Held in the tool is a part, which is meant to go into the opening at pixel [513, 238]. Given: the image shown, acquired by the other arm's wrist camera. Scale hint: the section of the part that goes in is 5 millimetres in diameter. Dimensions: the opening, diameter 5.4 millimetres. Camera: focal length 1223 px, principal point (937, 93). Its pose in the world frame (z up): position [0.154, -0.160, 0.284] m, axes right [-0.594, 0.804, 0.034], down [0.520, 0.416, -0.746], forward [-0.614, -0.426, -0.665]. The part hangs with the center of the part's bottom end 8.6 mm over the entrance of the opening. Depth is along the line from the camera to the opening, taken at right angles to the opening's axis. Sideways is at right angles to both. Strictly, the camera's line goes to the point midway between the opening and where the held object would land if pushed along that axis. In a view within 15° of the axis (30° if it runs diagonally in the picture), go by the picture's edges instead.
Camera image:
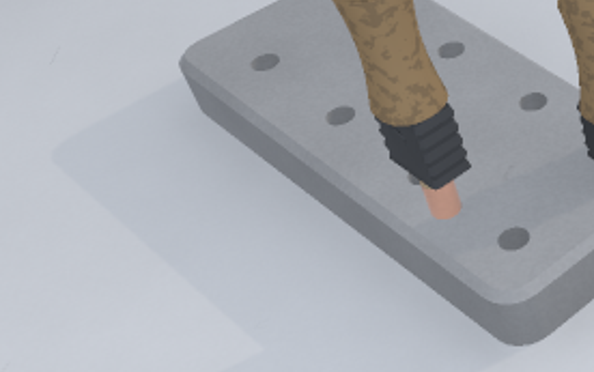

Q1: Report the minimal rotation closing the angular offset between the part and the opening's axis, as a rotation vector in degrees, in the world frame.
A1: [0, 0, 0]
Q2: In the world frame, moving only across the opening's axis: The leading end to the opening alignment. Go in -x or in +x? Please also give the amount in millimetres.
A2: -x, 6 mm
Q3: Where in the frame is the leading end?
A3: (446, 209)
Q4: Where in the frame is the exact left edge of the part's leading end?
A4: (430, 213)
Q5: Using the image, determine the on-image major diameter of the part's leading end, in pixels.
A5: 32 px
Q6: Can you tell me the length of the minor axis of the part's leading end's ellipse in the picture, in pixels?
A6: 21 px
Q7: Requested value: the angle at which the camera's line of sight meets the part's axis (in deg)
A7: 46 deg
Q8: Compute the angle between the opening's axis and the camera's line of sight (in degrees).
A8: 44 deg
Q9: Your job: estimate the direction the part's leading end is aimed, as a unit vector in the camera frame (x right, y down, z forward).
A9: [-0.03, 0.75, 0.67]
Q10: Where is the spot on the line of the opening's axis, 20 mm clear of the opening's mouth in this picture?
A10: (489, 155)
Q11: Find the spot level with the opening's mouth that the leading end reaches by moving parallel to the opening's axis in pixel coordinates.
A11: (458, 243)
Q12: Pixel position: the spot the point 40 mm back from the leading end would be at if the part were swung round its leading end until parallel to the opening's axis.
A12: (381, 19)
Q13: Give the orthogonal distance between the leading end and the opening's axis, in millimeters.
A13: 9 mm
